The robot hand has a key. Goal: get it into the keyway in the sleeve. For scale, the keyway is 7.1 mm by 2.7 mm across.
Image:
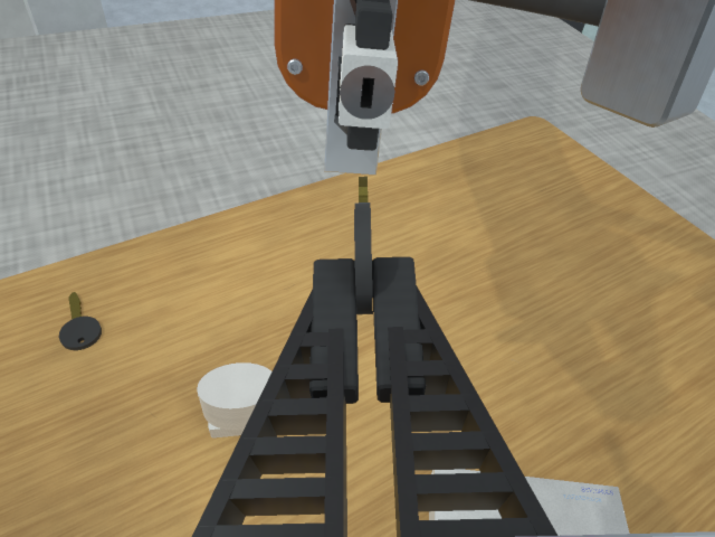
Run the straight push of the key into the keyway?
No. Twist the key 6.9 degrees clockwise, as seen from its back end. Move the key 2 mm to the right and 22 mm toward the viewer. Then guide it straight in.
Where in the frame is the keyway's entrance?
(367, 93)
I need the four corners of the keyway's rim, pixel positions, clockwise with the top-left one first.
(362, 77), (374, 78), (371, 108), (360, 107)
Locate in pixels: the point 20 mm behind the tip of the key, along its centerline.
(363, 223)
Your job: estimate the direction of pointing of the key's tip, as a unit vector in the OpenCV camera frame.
[0.00, -0.62, 0.79]
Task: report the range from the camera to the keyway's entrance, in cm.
13.3 cm
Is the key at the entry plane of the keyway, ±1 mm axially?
Yes
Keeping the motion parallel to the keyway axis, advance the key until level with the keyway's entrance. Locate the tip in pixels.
(363, 179)
